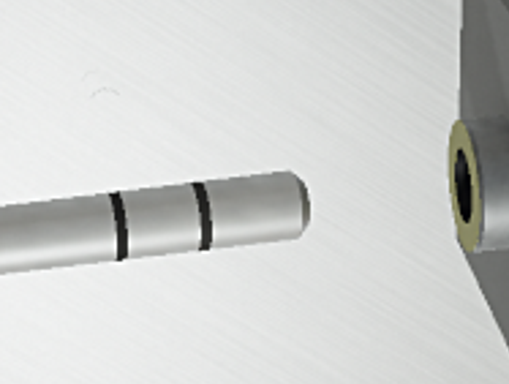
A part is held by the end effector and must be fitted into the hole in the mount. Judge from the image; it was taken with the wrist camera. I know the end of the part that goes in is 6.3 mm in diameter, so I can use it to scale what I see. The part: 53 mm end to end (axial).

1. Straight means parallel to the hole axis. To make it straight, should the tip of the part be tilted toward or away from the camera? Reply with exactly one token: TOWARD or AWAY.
TOWARD

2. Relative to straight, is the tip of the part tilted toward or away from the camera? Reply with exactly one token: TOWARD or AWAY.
AWAY
